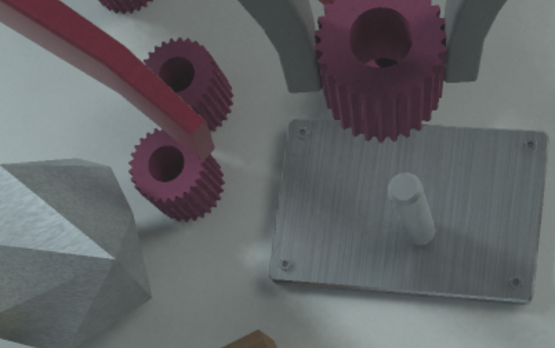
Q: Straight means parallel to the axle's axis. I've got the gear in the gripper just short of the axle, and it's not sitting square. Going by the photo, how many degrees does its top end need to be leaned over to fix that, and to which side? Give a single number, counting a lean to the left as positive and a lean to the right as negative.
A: 7°
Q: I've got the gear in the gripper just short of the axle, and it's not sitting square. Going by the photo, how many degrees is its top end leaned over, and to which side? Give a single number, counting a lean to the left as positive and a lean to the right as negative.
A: -7°
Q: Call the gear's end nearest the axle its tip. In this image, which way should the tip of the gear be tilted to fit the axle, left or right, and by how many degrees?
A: Right, 7 degrees
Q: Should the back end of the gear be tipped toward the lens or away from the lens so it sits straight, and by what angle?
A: Away from the lens, 3°
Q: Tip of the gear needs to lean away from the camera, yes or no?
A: No
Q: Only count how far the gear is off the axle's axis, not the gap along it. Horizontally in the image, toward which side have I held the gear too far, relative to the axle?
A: The right.
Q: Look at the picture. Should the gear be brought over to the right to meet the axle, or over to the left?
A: left
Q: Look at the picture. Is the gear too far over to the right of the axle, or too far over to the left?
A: right
